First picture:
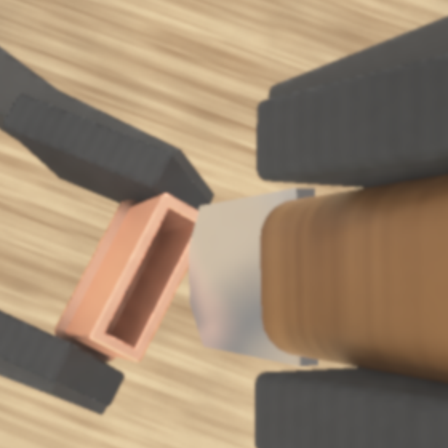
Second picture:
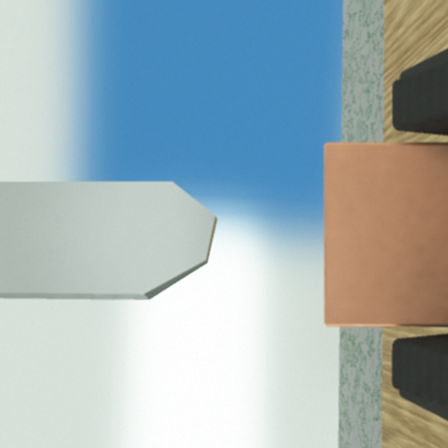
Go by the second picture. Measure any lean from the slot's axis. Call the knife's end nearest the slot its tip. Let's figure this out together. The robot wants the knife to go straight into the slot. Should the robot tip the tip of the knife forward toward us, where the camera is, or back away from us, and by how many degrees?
Back away from us, 2.6 degrees.

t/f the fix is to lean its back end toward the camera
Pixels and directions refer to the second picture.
true

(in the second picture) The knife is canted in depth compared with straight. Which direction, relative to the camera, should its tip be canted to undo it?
Away from the camera

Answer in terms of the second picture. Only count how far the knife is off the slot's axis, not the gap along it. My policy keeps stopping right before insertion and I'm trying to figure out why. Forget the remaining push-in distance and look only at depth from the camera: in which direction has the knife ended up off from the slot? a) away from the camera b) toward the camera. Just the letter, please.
a

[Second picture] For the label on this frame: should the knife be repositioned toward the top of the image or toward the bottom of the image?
Top
